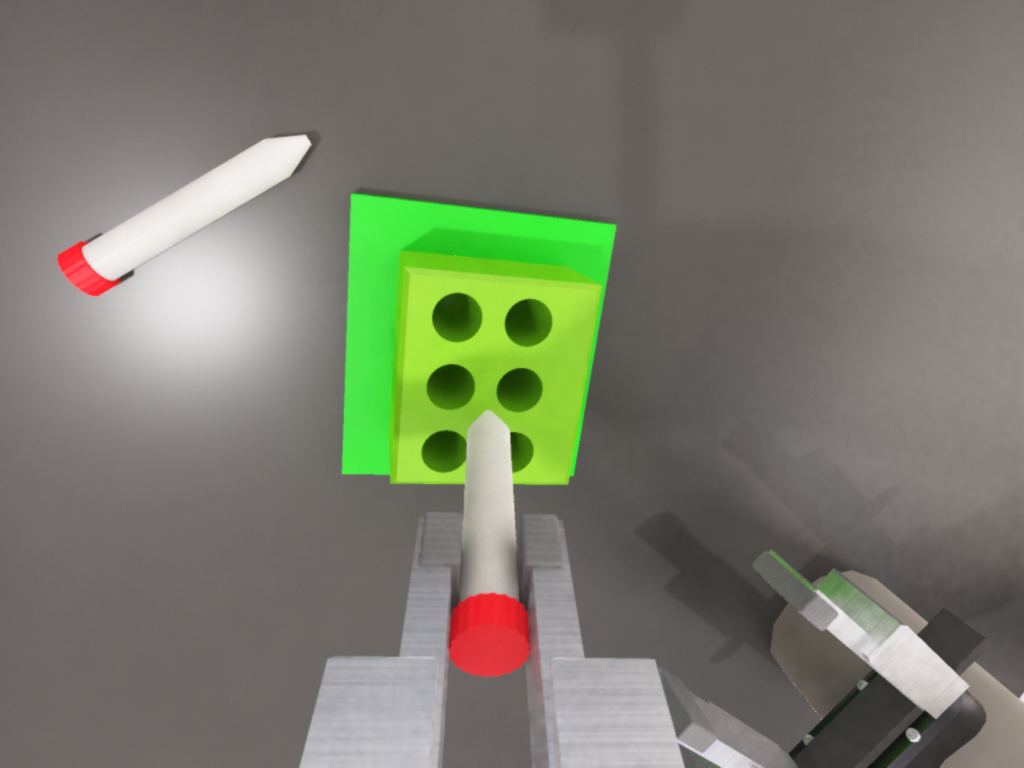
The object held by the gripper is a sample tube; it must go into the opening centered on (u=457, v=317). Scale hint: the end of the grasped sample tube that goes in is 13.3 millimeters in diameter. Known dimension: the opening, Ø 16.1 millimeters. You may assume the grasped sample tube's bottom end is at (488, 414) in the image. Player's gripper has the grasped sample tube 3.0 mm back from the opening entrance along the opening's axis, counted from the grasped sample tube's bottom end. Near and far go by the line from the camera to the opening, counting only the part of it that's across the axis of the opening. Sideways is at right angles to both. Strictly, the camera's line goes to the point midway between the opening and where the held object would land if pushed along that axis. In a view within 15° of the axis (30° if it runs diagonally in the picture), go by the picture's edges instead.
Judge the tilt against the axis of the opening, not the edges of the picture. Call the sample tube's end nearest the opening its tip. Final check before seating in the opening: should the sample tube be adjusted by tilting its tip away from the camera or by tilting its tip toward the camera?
It should be adjusted by tilting its tip 5° away from the camera.
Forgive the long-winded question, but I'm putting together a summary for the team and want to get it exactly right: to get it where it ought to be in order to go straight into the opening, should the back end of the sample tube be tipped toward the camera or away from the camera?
Toward
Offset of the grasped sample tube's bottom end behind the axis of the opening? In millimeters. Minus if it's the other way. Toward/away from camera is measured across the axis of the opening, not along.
33.4
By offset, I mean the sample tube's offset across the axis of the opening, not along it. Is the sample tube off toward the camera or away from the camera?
away from the camera
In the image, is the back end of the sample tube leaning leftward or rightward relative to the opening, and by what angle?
Leftward, 13°
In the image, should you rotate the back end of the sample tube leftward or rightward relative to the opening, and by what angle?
Rightward, 13°
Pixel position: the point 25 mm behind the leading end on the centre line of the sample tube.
(488, 459)
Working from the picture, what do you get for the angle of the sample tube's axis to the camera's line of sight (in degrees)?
33
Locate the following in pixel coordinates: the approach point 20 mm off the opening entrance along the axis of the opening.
(466, 334)
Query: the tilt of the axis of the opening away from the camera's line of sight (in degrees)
15
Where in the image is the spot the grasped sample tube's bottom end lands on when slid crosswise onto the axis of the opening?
(458, 320)
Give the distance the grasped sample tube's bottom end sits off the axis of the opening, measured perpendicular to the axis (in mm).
33.7
